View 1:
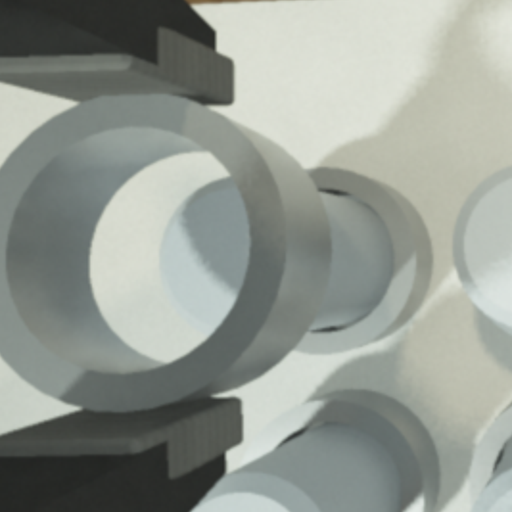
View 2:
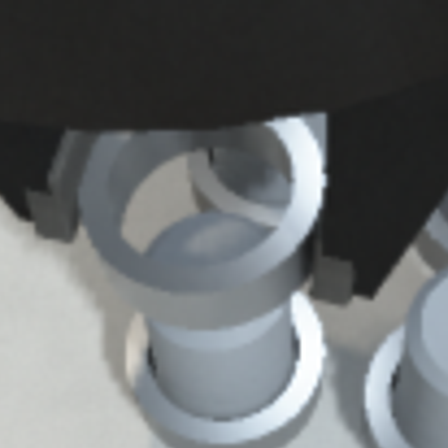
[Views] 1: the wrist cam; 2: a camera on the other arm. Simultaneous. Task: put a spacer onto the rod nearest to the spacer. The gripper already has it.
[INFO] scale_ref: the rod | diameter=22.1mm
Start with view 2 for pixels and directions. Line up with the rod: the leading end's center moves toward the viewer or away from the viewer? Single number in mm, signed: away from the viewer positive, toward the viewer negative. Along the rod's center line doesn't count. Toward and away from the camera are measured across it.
-1.6
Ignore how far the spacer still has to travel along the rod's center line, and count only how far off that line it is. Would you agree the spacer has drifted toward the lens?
No
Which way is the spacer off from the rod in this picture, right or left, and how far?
Right, 0.7 mm
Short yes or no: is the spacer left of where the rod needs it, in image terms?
No
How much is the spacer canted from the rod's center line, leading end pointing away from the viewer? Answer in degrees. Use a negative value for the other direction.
-1.2
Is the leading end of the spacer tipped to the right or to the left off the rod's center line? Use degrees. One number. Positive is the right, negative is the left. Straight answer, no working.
+3.5
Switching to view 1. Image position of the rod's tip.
(233, 258)
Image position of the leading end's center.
(195, 256)
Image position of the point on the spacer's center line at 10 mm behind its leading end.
(134, 248)
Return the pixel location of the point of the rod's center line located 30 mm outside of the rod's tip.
(42, 253)
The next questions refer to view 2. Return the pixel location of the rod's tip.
(212, 273)
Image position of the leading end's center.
(210, 224)
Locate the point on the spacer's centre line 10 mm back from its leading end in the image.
(200, 186)
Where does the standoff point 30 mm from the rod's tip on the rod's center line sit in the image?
(196, 162)
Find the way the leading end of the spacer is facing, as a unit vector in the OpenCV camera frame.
[0.12, 0.48, 0.87]
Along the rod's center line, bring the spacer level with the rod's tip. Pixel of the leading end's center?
(216, 262)
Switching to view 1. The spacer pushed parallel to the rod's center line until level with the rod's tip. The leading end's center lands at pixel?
(247, 258)
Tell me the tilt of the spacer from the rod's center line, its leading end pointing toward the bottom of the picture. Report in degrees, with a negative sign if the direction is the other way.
+3.7
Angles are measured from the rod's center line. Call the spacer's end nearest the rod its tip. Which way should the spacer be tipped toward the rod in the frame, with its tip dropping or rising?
rising
